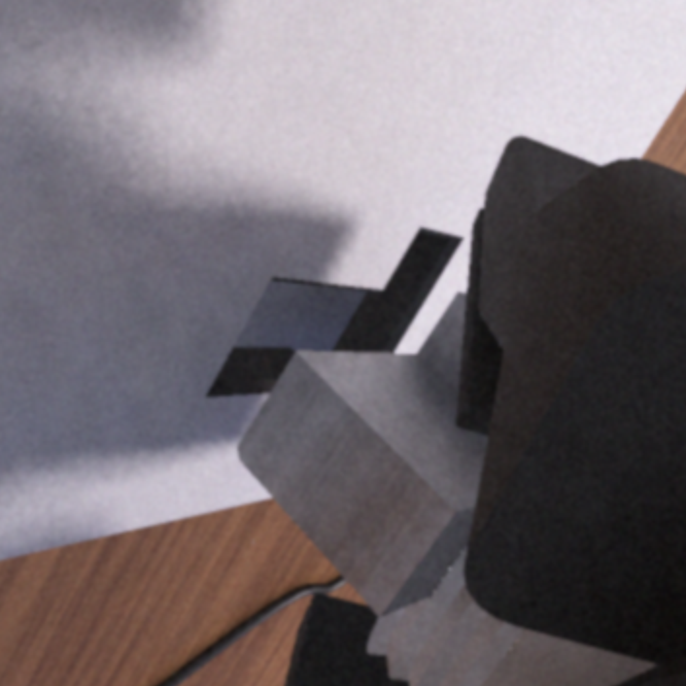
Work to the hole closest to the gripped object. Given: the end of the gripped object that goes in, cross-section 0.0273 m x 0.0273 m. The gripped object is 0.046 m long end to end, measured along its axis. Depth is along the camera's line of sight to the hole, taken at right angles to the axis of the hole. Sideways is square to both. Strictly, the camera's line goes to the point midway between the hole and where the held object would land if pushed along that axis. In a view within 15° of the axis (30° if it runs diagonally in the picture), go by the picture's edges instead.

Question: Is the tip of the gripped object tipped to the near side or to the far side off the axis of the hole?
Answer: Far side
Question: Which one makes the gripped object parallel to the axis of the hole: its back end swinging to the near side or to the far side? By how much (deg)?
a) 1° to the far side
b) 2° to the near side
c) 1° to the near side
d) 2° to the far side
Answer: d
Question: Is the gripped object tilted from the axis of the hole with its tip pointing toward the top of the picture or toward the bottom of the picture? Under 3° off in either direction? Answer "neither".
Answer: Up
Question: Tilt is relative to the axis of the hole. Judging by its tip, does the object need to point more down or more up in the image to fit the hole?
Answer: down
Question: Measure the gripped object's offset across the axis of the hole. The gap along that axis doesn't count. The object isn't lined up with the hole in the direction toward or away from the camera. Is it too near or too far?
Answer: Too near
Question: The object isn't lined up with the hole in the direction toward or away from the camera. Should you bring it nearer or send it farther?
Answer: Farther
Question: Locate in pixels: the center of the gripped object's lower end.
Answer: [358, 395]
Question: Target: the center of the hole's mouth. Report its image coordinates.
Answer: [330, 340]
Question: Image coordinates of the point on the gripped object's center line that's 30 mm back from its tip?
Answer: [584, 620]
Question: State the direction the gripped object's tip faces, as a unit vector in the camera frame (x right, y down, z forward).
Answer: [-0.69, -0.61, 0.38]
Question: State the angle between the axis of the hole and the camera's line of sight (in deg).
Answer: 62°
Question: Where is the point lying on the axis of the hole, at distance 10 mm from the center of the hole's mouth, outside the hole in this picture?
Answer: [396, 395]
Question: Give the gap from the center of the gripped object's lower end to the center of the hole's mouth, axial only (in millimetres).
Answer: 10 mm
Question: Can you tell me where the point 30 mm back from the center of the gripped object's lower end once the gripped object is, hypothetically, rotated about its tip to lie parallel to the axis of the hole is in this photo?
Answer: [601, 602]
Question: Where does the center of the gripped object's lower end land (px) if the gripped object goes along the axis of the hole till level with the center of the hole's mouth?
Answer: [290, 337]
